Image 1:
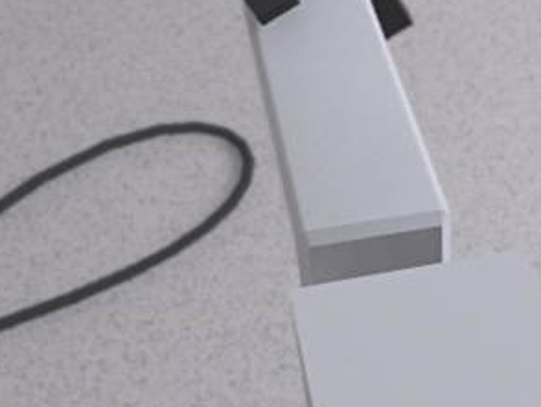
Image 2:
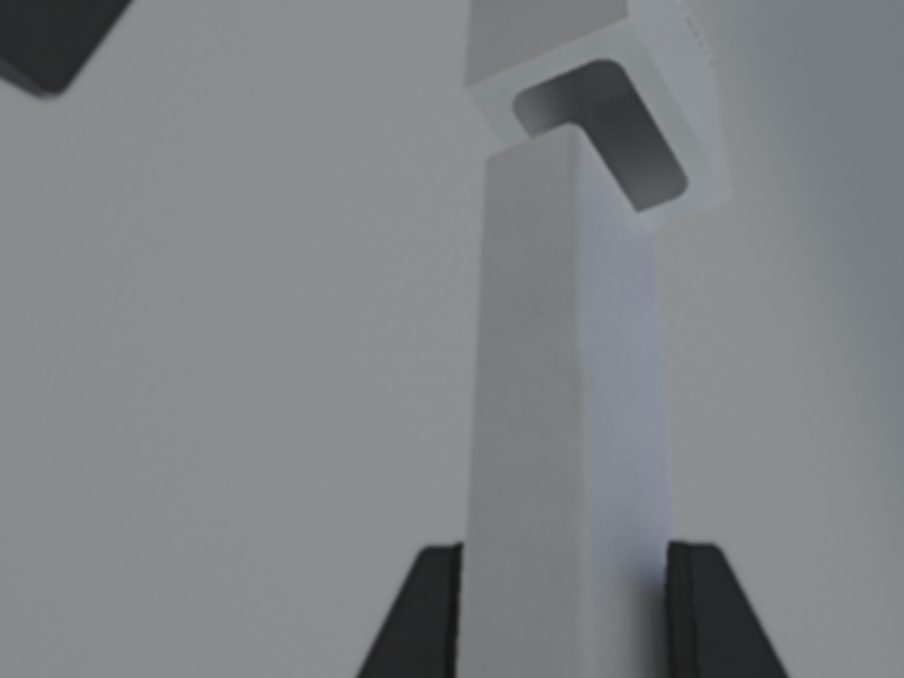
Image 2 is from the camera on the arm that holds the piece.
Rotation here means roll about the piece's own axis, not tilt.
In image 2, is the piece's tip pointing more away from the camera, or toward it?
Away
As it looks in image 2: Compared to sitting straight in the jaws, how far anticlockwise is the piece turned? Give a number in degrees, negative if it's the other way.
27
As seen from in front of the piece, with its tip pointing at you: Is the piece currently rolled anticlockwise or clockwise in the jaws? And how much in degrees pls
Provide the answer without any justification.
27 deg clockwise
